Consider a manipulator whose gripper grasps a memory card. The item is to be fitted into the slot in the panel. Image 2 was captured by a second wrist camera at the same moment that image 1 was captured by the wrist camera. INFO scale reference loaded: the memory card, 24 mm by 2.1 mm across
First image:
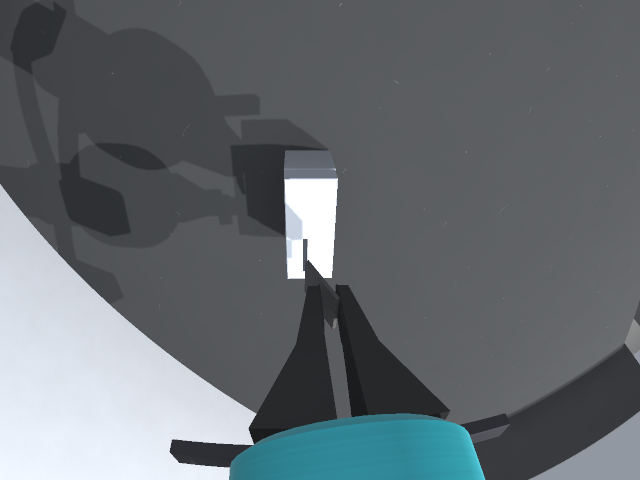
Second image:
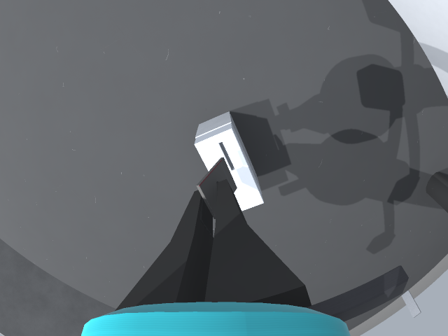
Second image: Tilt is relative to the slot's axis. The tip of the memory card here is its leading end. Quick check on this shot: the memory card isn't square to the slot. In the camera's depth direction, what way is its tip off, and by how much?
Toward the camera, 5°
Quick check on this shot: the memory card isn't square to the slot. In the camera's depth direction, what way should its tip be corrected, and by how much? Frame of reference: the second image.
Away from the camera, 5°
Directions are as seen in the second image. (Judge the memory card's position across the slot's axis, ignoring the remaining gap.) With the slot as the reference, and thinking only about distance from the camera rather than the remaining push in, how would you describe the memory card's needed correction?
Closer to the camera
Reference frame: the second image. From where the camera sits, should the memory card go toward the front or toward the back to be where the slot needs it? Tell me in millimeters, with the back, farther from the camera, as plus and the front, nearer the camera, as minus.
-2 mm
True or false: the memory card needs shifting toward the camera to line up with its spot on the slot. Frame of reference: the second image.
True
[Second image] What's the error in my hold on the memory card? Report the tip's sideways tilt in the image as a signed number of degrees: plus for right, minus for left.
26°
